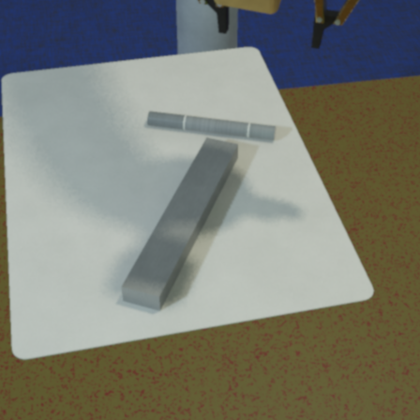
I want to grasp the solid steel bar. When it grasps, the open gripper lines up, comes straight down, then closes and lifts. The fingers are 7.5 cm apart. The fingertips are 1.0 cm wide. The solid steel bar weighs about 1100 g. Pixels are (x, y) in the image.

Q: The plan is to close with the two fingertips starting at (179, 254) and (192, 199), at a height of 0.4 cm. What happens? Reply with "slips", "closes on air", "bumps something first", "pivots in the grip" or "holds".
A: bumps something first
